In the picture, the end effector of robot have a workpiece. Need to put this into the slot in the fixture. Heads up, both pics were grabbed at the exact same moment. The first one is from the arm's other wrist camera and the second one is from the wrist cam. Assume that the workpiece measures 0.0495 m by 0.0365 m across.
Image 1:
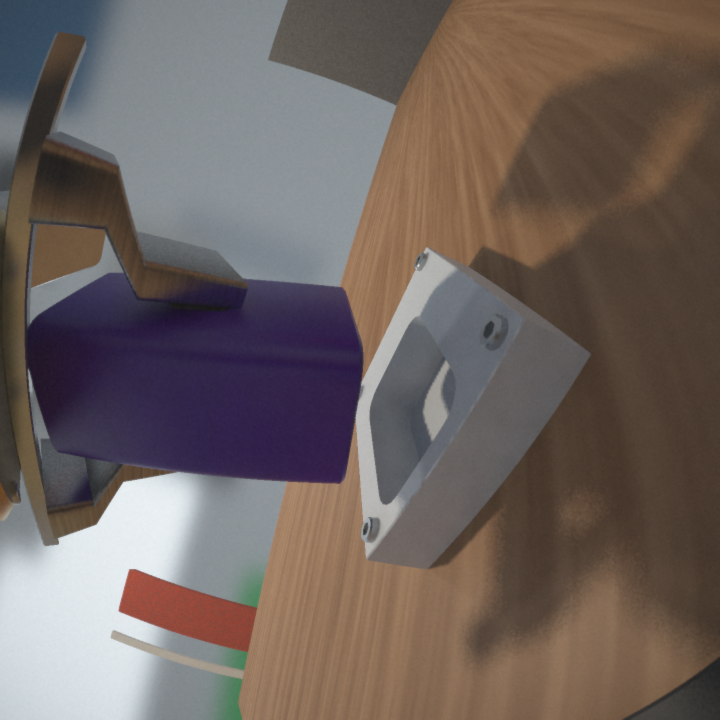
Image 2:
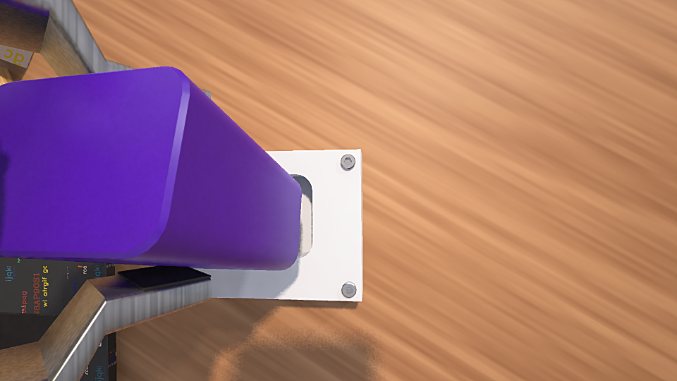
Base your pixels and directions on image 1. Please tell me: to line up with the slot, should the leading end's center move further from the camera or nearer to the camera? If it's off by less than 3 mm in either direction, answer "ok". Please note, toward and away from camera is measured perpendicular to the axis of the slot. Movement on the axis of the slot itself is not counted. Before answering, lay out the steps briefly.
Image 1: leading end at (343, 375), slot at (402, 400)
Image 2: leading end at (241, 222), slot at (257, 216)
Let g be the gap along the axis, d the offset away from image 1's camera, and s the offset downward in image 1
s ≈ -1.1 mm
In image 1 it looks 16.3 mm out along the axis: 0.94 g + 0.34 d = 16.3
In image 2 it looks 6.5 mm out along the axis: 0.35 g - 0.9 d + 0.25 s = 6.5
Solving: g = 17.6 mm, d = -0.7 mm
Answer: ok

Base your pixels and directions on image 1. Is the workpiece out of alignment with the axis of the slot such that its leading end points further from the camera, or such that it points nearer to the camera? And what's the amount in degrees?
3° nearer

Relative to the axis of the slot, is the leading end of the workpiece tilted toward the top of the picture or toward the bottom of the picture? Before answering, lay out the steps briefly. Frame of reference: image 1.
Leading end at (343, 375)
50 mm back along its center line: (154, 360)
If it were straight, that would be at (162, 309)
The difference has a component of 51.0 px toward the bottom of the picture
At about 3.88 px/mm, that's 51.0 / 3.88 = 13.1 mm
Its tail end leans asin(13.1 / 50) = 15° that way, so its leading end points toward the top of the picture
Answer: Up

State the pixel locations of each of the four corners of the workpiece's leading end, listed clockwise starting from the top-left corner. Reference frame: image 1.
(344, 285), (366, 355), (343, 491), (330, 386)

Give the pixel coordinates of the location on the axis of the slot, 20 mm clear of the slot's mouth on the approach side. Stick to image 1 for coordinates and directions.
(332, 376)

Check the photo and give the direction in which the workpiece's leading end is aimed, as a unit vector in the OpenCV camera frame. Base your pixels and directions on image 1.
[0.98, 0.08, 0.18]

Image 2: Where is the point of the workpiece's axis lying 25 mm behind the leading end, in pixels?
(205, 209)

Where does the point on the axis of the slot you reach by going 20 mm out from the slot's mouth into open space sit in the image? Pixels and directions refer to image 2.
(239, 219)

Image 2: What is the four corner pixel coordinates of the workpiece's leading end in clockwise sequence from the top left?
(194, 182), (301, 179), (295, 268), (181, 265)

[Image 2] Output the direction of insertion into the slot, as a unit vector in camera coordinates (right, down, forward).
[0.11, 0.01, 0.99]

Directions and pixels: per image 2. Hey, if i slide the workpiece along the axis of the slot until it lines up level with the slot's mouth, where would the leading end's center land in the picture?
(257, 219)

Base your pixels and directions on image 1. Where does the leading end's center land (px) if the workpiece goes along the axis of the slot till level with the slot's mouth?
(404, 396)
